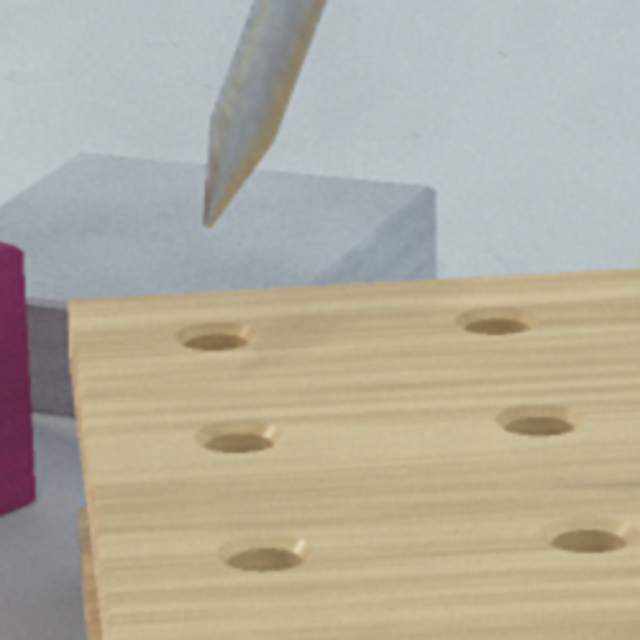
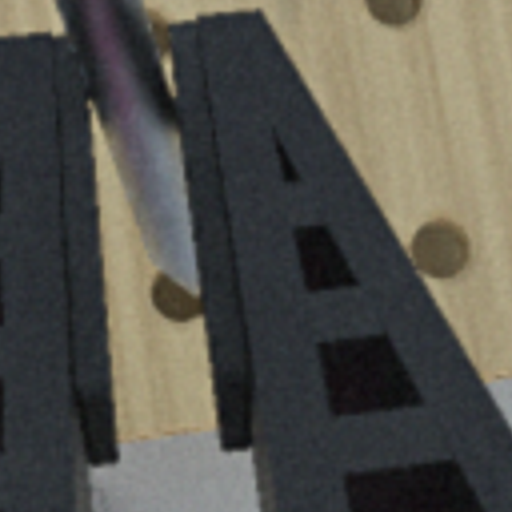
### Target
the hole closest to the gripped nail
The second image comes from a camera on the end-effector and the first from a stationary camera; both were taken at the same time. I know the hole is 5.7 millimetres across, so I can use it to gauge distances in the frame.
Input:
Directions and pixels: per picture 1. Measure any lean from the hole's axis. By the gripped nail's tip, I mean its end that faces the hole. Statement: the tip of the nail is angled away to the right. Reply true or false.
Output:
false
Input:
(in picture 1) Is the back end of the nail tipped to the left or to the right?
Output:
right
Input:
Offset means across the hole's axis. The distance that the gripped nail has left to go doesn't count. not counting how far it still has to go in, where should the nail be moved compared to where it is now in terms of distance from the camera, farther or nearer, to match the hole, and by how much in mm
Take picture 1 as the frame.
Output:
farther, 1.0 mm
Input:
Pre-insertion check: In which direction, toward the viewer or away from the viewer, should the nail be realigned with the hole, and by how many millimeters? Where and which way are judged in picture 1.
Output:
Away from the viewer, 1.0 mm
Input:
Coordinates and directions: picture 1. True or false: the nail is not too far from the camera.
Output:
True
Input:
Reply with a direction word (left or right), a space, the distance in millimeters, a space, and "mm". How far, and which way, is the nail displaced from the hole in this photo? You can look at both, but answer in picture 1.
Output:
left 2.1 mm
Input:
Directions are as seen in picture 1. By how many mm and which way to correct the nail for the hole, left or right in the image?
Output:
2.1 mm right
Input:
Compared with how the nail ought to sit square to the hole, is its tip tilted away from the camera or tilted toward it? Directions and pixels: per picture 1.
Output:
Toward it
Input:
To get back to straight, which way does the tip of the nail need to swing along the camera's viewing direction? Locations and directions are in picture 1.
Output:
Away from the camera
